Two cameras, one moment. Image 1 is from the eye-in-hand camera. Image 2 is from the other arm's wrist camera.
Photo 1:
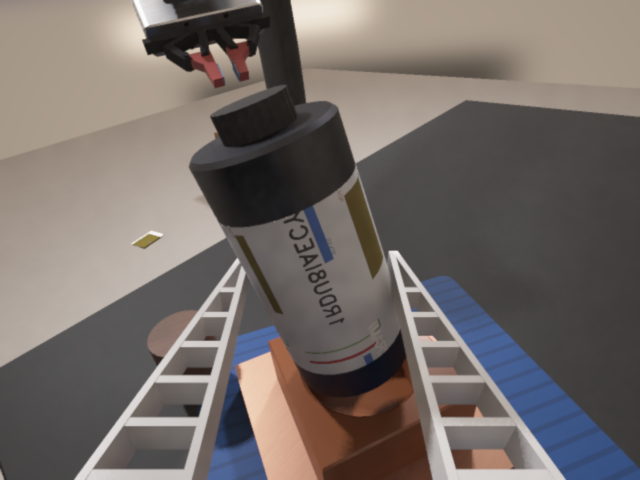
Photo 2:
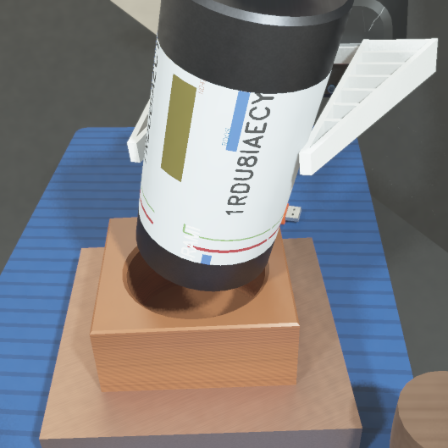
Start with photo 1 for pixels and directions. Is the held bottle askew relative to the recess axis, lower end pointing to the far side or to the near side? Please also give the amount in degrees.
Near side, 3°
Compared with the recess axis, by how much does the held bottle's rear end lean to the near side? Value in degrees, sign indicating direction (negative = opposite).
-3
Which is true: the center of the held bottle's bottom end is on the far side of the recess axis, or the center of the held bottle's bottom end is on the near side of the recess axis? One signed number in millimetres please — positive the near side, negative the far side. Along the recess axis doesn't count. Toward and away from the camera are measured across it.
3.4
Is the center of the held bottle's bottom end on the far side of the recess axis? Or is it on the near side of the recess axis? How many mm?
Near side, 3.4 mm
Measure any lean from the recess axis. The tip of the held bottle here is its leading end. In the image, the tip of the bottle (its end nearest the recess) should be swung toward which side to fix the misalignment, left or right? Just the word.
left
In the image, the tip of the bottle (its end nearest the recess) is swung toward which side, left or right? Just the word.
right
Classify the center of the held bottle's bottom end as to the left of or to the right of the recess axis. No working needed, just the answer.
Left
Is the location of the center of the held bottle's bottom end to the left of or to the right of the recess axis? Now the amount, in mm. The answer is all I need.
Left, 3.2 mm
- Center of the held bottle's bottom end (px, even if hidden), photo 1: (353, 349)
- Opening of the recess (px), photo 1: (359, 360)
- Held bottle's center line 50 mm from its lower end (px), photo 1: (324, 281)
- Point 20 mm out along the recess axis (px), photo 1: (358, 337)
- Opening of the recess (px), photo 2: (195, 267)
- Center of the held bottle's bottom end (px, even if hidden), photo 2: (202, 241)
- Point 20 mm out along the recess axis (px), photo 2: (193, 234)
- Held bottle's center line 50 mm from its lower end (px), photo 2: (220, 159)
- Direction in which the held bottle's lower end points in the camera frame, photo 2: [-0.13, 0.70, 0.70]
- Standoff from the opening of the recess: 14.2 mm
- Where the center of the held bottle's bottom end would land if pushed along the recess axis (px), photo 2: (204, 265)
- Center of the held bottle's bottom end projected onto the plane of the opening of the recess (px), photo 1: (354, 365)
